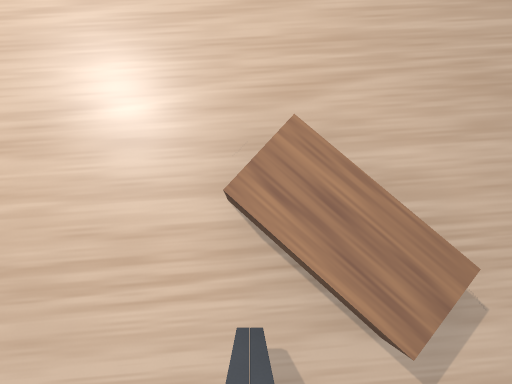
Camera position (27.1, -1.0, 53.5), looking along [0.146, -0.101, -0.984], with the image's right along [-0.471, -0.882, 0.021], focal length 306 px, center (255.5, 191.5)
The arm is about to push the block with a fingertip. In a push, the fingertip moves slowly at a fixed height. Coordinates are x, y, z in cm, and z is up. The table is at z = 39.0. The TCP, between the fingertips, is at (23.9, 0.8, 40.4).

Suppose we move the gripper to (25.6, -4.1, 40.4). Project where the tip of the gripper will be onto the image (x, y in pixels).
(330, 243)

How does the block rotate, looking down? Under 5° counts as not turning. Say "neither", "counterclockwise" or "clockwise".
neither

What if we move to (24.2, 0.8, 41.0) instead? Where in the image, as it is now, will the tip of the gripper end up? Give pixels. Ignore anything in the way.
(245, 336)

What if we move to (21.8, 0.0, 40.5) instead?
(292, 381)

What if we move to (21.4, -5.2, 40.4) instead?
(406, 323)
